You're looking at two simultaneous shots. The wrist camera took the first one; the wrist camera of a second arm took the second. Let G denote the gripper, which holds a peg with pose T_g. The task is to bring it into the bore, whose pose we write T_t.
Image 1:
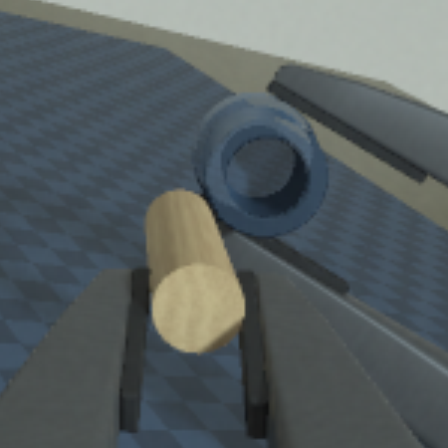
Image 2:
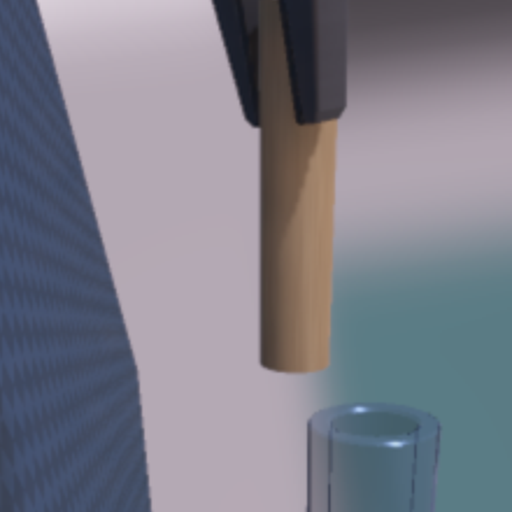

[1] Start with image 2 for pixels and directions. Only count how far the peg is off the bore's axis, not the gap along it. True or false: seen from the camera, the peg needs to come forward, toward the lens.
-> True

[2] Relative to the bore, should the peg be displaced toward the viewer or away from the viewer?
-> Toward the viewer

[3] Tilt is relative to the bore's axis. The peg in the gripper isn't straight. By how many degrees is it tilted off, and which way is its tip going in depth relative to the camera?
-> 1.7°, tip away from the camera

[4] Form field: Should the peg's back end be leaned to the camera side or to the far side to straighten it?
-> The back end should be leaned 1.7° to the far side.

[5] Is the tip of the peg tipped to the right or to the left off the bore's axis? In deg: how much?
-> 0.9° left

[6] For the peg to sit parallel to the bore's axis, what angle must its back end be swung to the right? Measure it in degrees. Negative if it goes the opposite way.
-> -0.9

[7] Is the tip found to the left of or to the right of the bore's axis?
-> left

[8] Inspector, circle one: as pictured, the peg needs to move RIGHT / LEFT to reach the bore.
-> Right
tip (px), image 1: (178, 223)
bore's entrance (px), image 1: (266, 178)
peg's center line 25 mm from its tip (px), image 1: (186, 257)
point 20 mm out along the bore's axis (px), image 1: (278, 199)
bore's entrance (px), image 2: (374, 421)
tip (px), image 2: (294, 363)
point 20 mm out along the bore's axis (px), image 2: (379, 295)
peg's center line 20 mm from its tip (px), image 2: (296, 240)
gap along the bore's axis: 6.7 mm
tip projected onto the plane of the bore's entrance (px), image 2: (294, 401)
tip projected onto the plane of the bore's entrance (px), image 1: (178, 215)

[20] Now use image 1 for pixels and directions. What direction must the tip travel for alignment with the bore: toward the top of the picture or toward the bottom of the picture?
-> up
